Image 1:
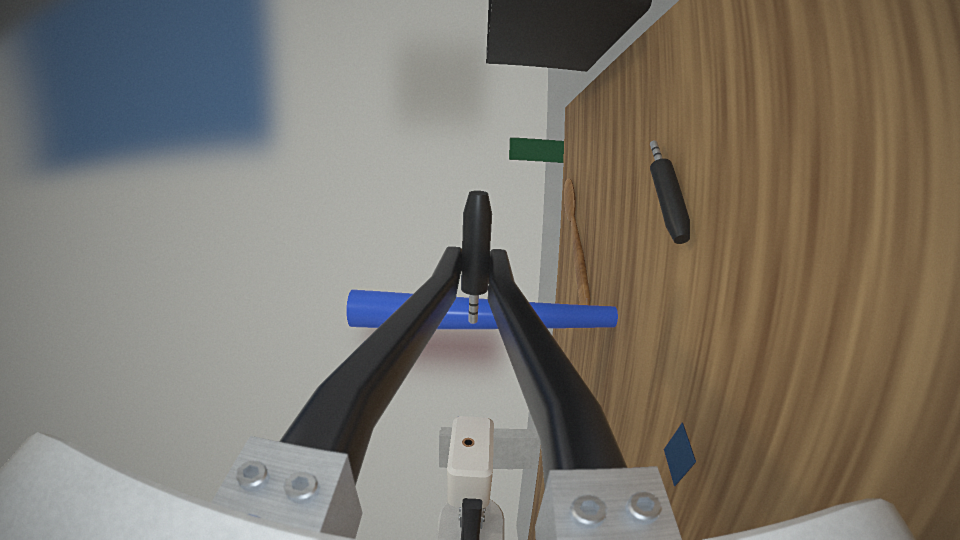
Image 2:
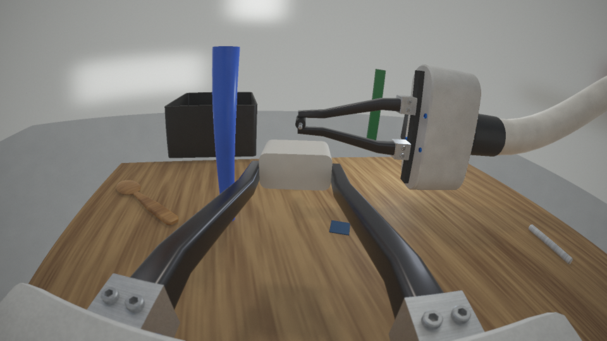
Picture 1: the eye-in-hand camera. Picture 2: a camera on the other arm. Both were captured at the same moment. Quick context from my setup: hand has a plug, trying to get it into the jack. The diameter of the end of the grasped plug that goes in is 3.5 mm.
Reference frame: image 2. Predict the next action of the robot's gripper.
It's lined up and straight, so slide it straight in.
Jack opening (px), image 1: [468, 442]
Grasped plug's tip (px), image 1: [472, 322]
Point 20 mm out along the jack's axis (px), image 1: [469, 412]
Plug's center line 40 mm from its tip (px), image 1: [477, 220]
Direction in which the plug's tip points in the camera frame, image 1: [-0.04, 0.91, 0.42]
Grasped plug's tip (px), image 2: [300, 127]
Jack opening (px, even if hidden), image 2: [297, 152]
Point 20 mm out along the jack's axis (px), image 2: [298, 143]
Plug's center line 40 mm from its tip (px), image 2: [301, 118]
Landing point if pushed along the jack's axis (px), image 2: [297, 152]
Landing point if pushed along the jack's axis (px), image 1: [468, 442]
